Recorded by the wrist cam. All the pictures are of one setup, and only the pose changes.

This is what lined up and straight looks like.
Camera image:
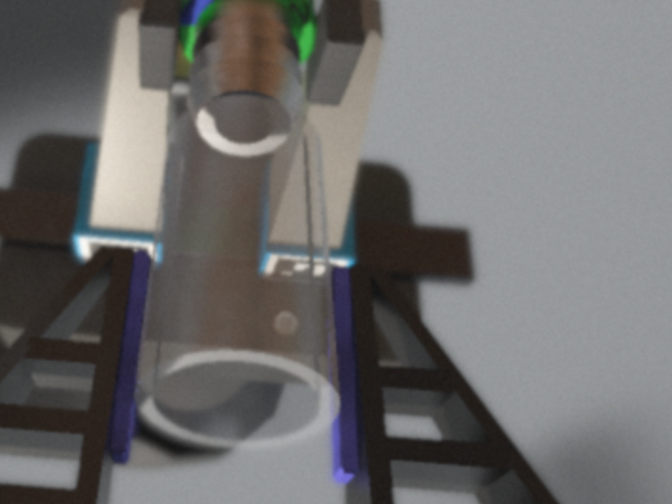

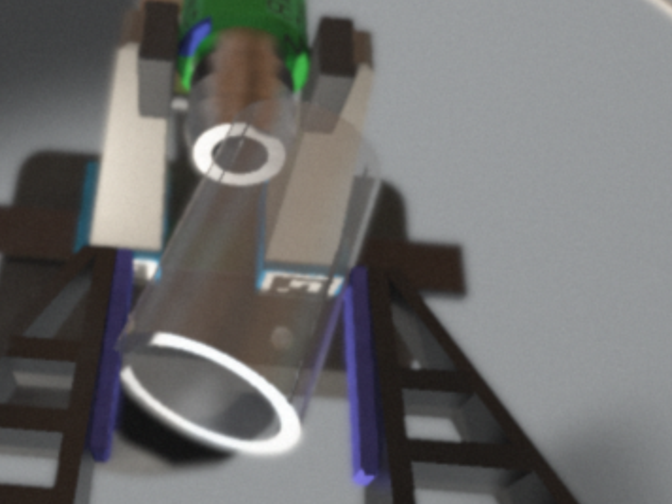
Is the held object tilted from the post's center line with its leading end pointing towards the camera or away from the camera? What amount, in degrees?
0°
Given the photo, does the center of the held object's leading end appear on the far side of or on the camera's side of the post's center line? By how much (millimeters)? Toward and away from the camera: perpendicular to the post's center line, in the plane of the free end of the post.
Camera's side, 5 mm
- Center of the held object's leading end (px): (303, 155)

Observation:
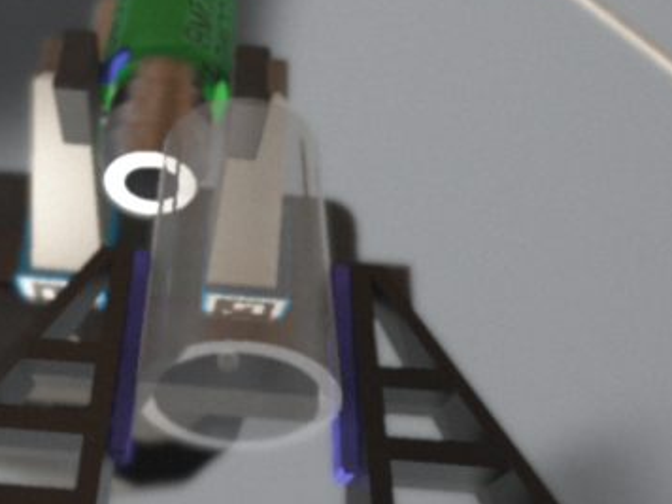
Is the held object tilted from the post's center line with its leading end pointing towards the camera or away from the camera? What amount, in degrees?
Away, 2°
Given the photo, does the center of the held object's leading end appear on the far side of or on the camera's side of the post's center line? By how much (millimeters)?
Camera's side, 9 mm
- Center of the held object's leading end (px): (240, 154)

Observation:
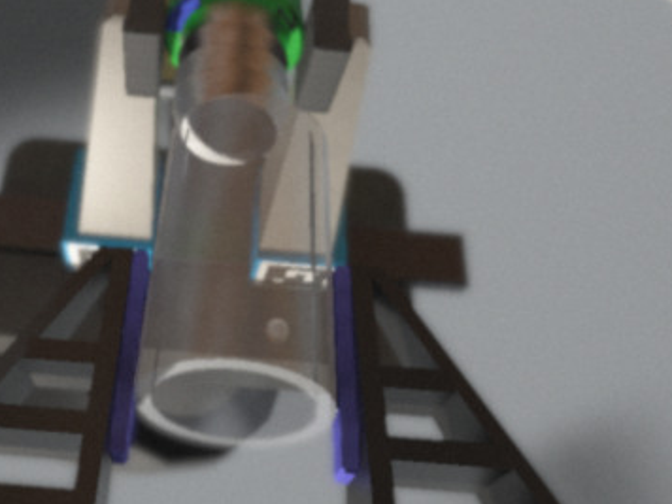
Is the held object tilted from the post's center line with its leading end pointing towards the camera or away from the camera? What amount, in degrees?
Towards, 3°
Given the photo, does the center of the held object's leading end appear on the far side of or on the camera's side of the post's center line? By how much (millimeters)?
0 mm
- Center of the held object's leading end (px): (249, 145)

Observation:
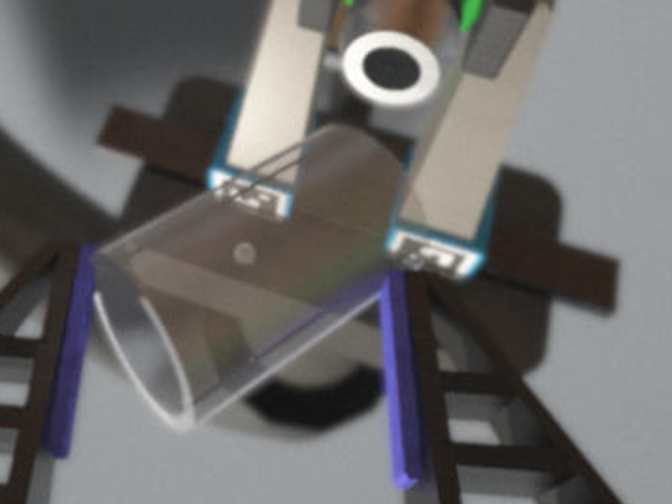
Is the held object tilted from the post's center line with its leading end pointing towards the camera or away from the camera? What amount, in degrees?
Away, 2°
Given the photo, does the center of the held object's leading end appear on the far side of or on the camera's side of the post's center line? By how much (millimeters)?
Far side, 5 mm
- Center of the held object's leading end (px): (366, 198)

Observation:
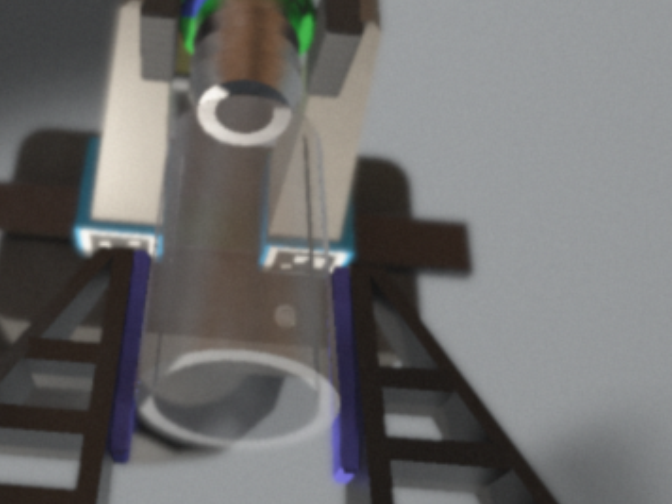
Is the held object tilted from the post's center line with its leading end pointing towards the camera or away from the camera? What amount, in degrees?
0°
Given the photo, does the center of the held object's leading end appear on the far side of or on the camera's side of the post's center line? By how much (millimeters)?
0 mm
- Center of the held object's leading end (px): (243, 149)

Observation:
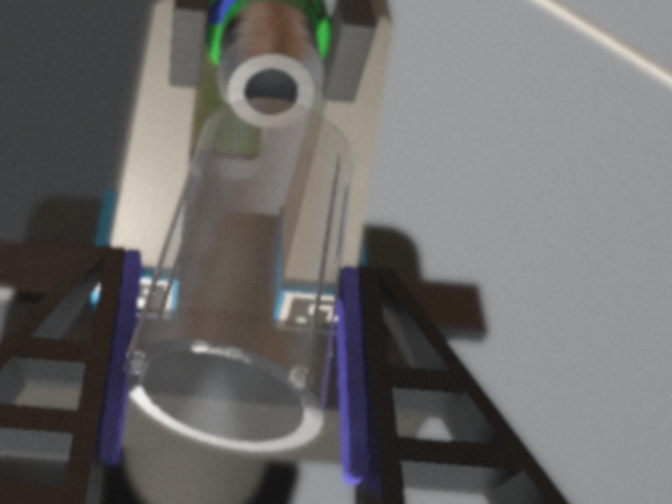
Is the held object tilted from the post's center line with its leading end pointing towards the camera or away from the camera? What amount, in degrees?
Towards, 10°
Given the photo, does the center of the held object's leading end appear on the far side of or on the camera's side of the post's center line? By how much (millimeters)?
0 mm
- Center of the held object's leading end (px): (275, 154)
